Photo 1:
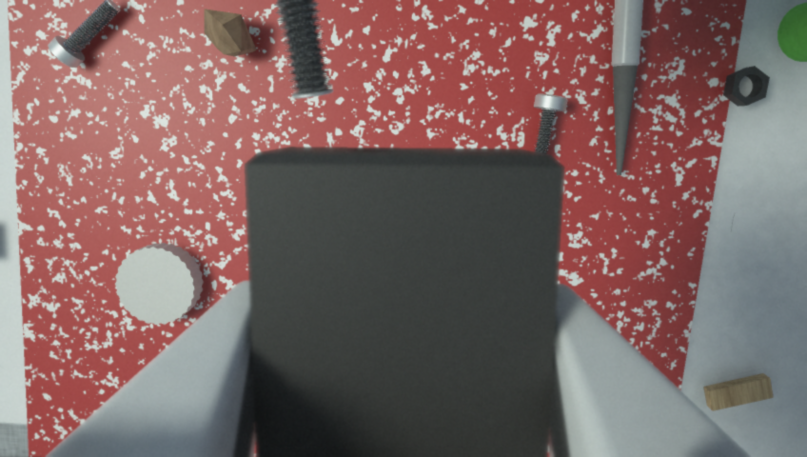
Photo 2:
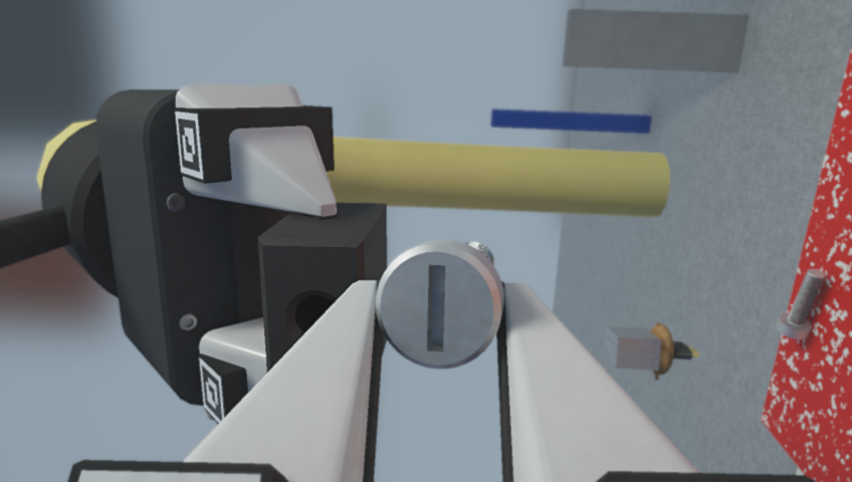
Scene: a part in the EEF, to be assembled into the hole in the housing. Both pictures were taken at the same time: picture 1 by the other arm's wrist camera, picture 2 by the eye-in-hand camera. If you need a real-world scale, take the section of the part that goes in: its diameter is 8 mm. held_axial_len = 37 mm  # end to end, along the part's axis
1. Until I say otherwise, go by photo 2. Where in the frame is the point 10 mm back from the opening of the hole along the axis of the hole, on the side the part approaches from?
(303, 340)

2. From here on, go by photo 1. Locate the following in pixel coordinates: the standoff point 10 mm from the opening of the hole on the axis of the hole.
(391, 72)

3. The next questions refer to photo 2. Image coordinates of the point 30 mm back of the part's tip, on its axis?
(445, 296)

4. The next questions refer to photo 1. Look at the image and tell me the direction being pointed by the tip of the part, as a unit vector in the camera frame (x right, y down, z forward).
[0.13, 0.94, 0.31]

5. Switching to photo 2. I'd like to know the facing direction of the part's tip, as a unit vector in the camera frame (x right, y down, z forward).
[0.19, -0.11, 0.98]

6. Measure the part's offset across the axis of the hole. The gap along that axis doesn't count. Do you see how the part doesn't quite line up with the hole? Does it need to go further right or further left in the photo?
It needs to go further left.

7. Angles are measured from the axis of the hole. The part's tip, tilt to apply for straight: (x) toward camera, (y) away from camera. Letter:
x

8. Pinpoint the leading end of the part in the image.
(472, 263)

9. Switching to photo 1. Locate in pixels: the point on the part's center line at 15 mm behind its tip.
(297, 8)

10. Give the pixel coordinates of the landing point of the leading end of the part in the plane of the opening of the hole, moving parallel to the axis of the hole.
(313, 142)

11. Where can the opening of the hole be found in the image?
(391, 150)

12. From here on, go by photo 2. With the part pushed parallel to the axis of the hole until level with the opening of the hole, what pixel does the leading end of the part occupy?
(471, 250)

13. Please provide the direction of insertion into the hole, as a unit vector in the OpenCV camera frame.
[0.06, -0.25, 0.97]

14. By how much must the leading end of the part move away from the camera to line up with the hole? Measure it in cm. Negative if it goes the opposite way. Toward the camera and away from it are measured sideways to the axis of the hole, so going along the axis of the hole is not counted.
+2.41

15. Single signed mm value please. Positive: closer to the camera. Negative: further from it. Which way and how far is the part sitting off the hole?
24.1

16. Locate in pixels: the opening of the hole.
(315, 319)

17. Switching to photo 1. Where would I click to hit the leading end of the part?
(313, 95)

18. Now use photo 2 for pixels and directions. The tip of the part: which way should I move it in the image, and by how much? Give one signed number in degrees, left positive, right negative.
10°

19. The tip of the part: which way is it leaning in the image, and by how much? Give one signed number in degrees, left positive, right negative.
-10°
